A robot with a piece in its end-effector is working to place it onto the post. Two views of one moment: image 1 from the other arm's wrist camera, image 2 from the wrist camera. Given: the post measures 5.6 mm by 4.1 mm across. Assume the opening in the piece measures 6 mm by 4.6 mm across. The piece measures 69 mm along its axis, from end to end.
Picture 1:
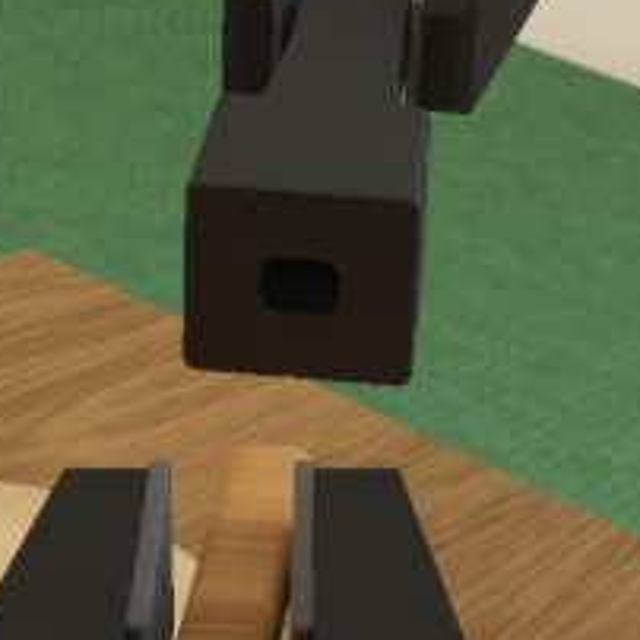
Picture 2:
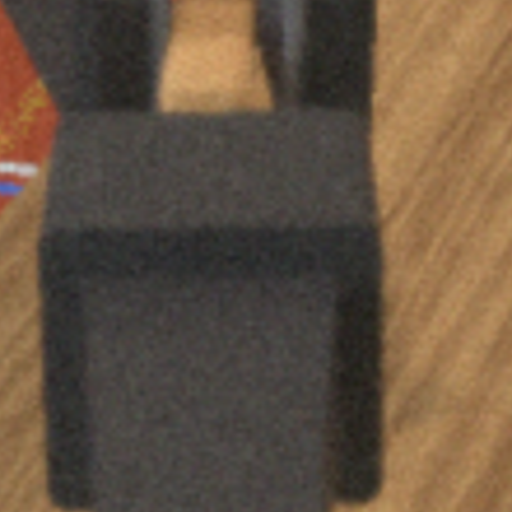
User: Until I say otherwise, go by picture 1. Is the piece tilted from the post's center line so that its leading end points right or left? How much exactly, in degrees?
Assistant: 1° right
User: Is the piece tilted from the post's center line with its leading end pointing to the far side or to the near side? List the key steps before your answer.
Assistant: Leading end at [299, 286]
50 mm back along its center line: [355, 32]
If it were straight, that would be at [372, 10]
The difference has a component of 25.0 px to the far side
At about 9.48 px/mm, that's 25.0 / 9.48 = 2.6 mm
Its rear end leans asin(2.6 / 50) = 3° that way, so its leading end points to the near side
Final answer: near side
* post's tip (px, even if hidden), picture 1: [273, 464]
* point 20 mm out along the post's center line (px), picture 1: [314, 299]
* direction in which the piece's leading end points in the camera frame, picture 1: [-0.10, 0.33, -0.94]
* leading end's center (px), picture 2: [214, 241]
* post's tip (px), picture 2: [204, 108]
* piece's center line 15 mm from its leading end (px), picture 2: [212, 361]
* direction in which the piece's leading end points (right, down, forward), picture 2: [-0.04, -0.33, 0.94]
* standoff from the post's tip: 21.9 mm
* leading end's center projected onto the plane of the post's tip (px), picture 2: [227, 112]
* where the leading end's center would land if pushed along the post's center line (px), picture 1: [251, 465]
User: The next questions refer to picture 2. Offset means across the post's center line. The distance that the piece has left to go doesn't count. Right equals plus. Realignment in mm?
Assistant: -1.5 mm
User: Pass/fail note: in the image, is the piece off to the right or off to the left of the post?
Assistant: Off to the right
